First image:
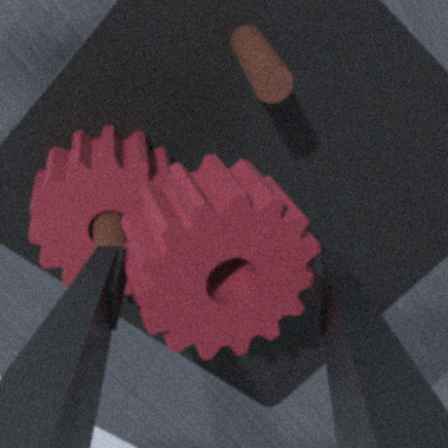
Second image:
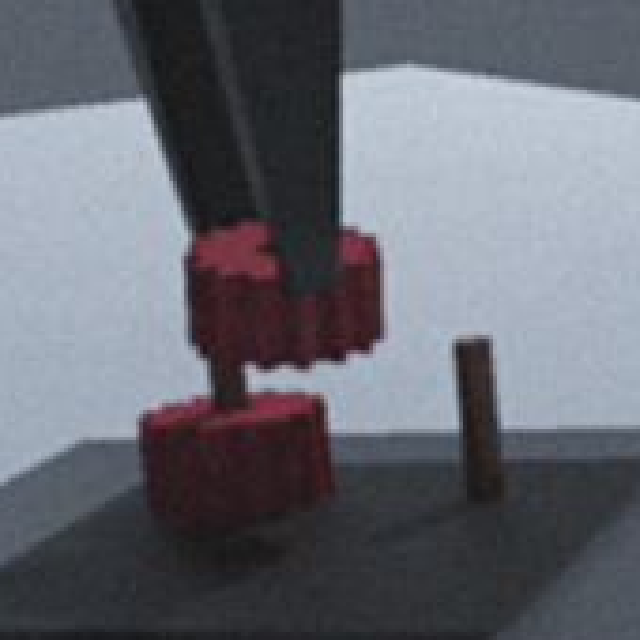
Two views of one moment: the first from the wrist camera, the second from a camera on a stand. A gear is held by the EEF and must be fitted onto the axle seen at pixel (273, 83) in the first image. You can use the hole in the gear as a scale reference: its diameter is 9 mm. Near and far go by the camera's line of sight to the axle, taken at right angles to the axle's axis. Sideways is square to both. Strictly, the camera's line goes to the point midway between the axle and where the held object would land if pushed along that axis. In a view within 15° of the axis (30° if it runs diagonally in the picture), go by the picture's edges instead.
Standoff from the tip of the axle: 2.9 mm
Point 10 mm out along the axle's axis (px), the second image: (465, 278)

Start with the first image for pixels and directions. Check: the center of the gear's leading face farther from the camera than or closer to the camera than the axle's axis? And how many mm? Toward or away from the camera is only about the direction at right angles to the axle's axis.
21.2 mm farther
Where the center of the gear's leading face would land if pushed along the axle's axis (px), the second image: (288, 357)
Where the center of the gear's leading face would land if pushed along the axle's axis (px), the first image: (202, 228)
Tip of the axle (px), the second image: (471, 339)
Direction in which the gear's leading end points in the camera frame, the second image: [0.03, 0.94, 0.34]

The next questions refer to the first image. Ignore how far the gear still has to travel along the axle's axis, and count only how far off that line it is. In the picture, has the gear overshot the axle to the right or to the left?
It has overshot to the left.

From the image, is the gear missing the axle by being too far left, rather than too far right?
Yes

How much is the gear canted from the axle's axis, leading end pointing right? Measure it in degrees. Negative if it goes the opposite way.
-9

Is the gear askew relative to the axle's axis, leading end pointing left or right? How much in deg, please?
9° left
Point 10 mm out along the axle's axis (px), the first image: (286, 104)
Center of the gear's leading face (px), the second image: (286, 339)
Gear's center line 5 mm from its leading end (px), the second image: (285, 310)
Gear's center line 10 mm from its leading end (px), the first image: (221, 264)
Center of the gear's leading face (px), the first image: (204, 235)
